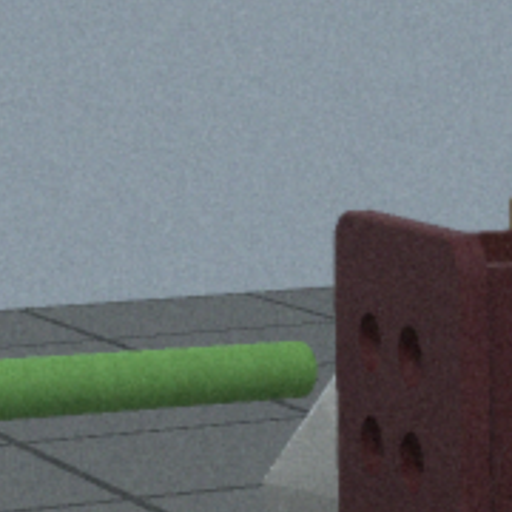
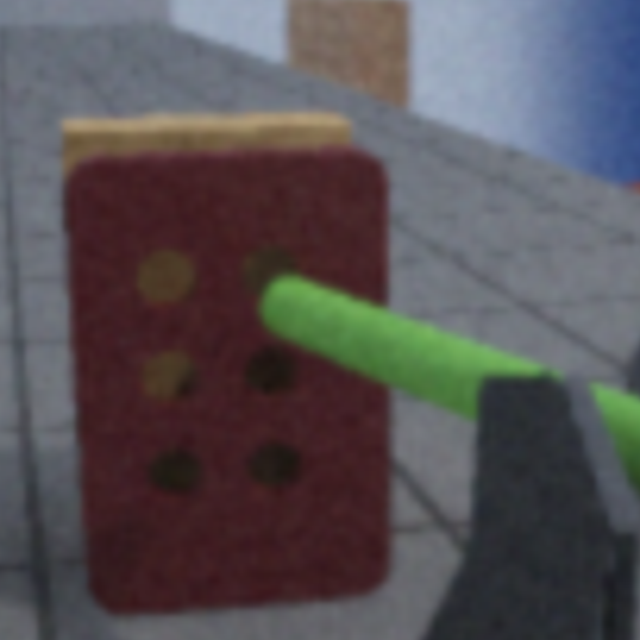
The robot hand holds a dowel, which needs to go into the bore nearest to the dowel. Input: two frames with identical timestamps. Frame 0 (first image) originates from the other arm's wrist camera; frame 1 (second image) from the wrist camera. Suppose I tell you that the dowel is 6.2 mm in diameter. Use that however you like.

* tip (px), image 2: (286,306)
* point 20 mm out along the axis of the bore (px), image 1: (239,368)
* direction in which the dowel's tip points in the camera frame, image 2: [-0.48, -0.05, 0.87]
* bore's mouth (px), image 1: (410,356)
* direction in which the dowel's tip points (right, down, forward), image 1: [0.75, -0.06, 0.66]
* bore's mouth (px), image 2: (270,275)
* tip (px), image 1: (302,369)
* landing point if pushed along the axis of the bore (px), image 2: (270,279)
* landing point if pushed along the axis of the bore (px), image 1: (410,361)
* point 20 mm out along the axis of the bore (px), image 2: (297,318)
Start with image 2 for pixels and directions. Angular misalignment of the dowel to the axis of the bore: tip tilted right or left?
left
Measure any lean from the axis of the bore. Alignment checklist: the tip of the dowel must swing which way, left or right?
right
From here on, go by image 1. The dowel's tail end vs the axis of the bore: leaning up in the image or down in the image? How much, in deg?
0°
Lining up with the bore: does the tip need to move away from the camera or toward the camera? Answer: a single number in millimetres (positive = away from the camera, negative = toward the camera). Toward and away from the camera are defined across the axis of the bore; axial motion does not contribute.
0
